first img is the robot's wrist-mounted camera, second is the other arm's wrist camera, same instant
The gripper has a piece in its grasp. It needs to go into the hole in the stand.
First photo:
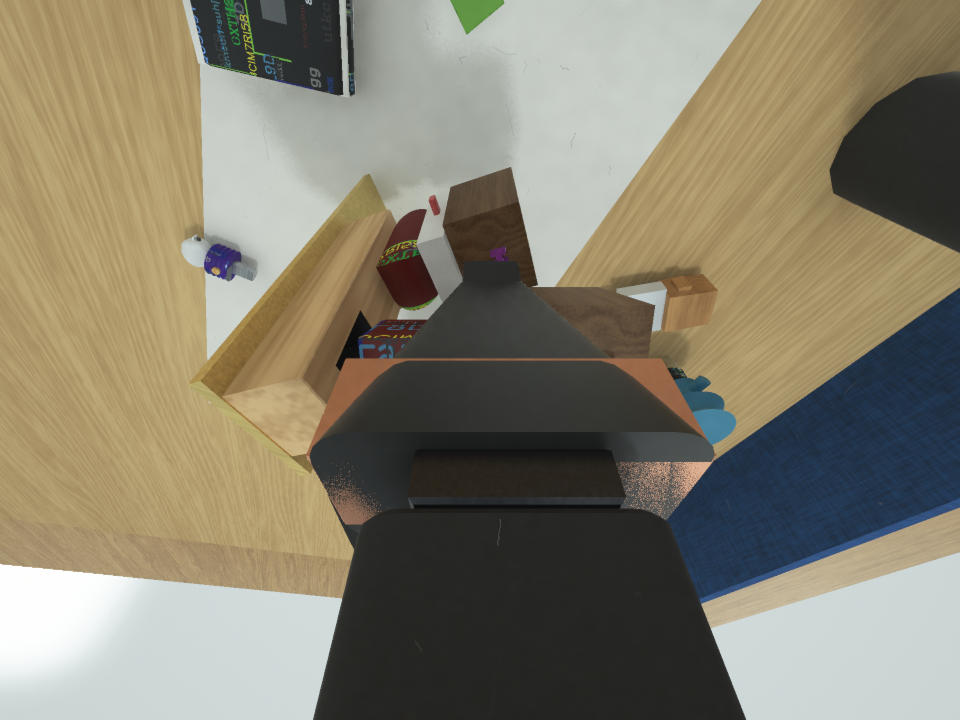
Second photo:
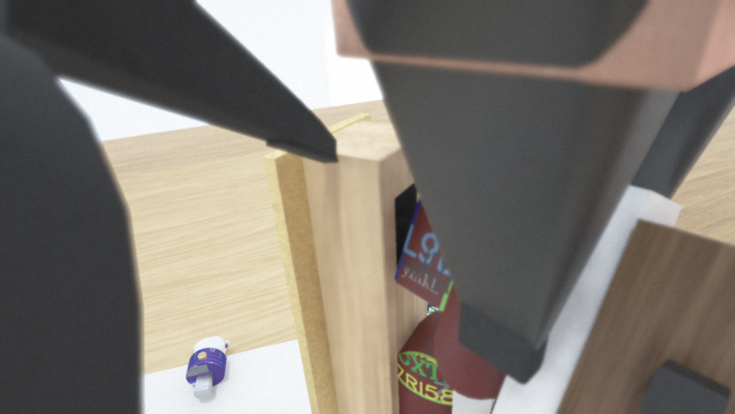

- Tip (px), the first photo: [372, 347]
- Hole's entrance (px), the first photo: [360, 350]
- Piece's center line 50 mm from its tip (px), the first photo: [513, 347]
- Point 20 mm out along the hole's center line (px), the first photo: [411, 338]
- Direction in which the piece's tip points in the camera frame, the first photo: [-1.00, 0.00, 0.00]
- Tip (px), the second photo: [421, 235]
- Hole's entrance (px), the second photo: [407, 232]
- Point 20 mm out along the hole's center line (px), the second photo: [468, 247]
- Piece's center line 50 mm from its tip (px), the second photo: [588, 315]
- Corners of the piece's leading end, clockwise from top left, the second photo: [421, 189], [448, 193], [421, 275], [394, 278]
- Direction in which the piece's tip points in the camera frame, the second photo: [-0.65, -0.32, 0.69]
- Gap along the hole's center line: 5 mm
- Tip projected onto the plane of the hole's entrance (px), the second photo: [407, 231]
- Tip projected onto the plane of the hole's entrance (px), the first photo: [359, 351]
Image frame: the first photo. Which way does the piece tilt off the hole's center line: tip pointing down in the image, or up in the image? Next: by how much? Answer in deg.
Up, 14°
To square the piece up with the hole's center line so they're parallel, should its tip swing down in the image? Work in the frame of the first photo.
Yes
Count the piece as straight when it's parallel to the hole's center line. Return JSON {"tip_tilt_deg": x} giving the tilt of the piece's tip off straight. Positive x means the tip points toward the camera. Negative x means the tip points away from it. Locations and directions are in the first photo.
{"tip_tilt_deg": 11}
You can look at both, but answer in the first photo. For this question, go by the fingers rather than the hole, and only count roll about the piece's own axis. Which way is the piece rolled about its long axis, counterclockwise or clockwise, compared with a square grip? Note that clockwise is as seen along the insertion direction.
Clockwise
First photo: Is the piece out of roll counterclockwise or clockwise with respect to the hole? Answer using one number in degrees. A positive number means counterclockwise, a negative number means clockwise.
-25
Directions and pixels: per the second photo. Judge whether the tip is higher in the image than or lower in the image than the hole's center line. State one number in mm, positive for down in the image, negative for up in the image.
0
